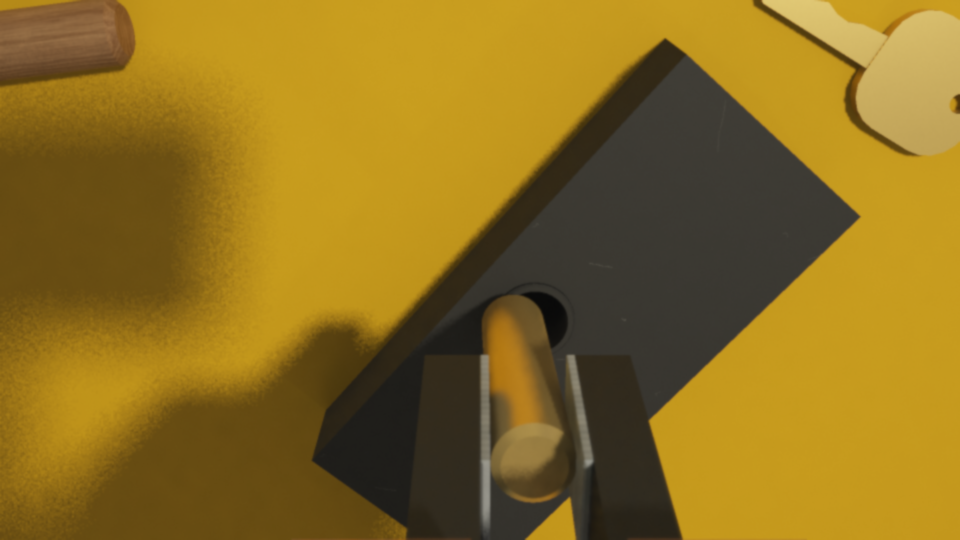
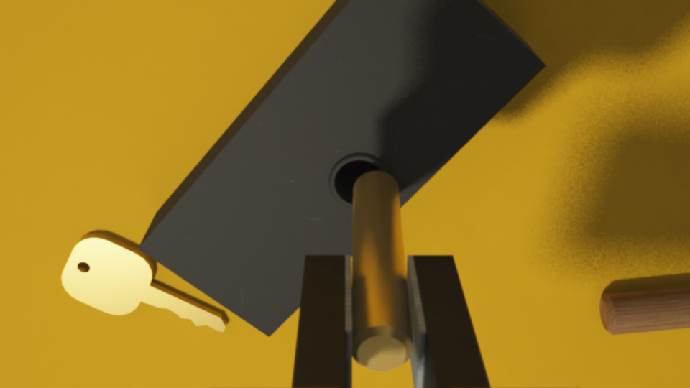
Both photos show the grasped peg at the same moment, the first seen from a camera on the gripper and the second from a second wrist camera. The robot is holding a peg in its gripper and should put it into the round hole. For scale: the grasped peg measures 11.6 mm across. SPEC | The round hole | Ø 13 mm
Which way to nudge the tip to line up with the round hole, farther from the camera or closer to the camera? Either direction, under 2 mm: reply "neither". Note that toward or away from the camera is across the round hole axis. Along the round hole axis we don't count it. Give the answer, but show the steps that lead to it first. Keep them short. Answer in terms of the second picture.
The second picture: tip at [375, 188], round hole at [359, 182]
The first picture: tip at [512, 322], round hole at [534, 322]
Let g be the gap along the axis, d the offset away from the second picture's camera, and s the offset to the right in the second picture
s ≈ 4.2 mm
In the second picture it looks 1.4 mm out along the axis: 0.43 g + 0.9 d - 0.02 s = 1.4
In the first picture it looks -0.7 mm out along the axis: 0.4 g - 0.91 d - 0.09 s = -0.7
Solving: g = 1.4 mm, d = 1.0 mm
Answer: neither

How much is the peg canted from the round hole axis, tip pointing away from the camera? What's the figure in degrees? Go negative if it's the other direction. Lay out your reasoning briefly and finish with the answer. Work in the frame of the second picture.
If it were straight, the peg would be seen about 26° from end-on
It's seen about 31° from end-on
Its back end leans 31 - 26 = 5° farther from the camera, so its tip points closer to the camera
Answer: -5

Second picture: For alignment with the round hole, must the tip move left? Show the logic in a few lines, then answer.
Tip at [375, 188], round hole at [359, 182]
Gap along the axis ≈ 1.4 mm
Pushed straight in, it lands at [375, 185]
Its miss has a component of 16.3 px right
Scale that way ≈ 3.87 px/mm
Offset = 16.3 / 3.87 = 4.2 mm
Answer: Yes

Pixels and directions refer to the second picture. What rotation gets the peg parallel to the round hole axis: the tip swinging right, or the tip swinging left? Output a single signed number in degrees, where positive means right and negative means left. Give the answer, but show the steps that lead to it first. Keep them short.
Tip at [375, 188]
50 mm back along its center line: [380, 318]
If it were straight, that would be at [383, 301]
The difference has a component of 4.1 px left
At about 5.1 px/mm, that's 4.1 / 5.1 = 0.8 mm
Its back end leans asin(0.8 / 50) = 1° that way, so its tip points right
Answer: -1
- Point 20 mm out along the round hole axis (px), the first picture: [541, 369]
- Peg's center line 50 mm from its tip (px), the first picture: [529, 435]
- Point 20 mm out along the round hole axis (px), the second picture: [360, 220]
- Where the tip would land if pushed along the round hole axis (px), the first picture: [512, 319]

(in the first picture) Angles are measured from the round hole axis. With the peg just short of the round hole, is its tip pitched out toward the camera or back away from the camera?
Back away from the camera

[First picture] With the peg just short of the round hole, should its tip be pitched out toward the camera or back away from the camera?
Out toward the camera
